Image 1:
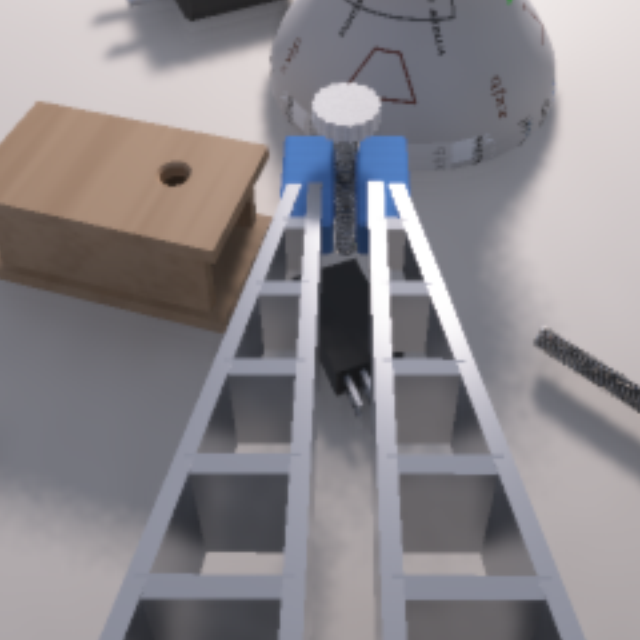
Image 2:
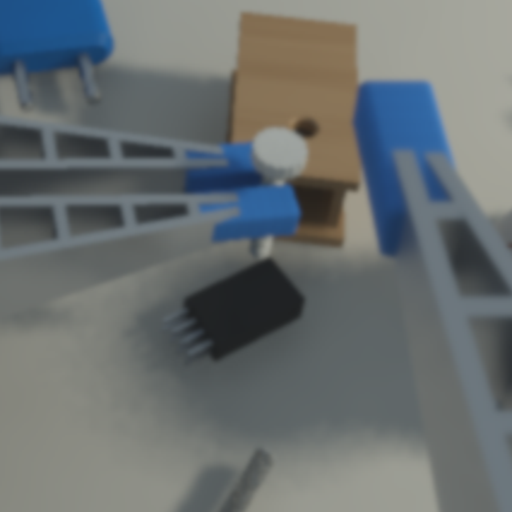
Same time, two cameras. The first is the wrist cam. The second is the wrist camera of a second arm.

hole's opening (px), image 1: (174, 173)
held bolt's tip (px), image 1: (345, 247)
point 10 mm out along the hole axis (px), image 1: (168, 139)
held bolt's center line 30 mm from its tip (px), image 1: (346, 133)
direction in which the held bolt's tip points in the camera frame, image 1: [0.00, 0.77, 0.63]
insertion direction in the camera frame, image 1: [0.00, 0.77, 0.63]
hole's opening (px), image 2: (304, 127)
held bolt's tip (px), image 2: (258, 250)
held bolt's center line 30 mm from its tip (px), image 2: (275, 168)
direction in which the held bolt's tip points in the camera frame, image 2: [-0.04, 0.72, 0.69]
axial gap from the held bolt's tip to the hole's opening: 0.2 mm
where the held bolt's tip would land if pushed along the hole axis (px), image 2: (258, 251)
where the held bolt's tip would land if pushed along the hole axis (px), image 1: (345, 248)

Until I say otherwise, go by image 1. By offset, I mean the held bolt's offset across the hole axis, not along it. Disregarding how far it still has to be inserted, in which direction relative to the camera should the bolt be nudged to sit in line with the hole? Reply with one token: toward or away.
away

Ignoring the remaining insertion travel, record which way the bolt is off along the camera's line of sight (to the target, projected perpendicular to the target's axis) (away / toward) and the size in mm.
Toward, 26.2 mm

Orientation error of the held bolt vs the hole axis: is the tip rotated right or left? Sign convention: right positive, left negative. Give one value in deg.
0.0
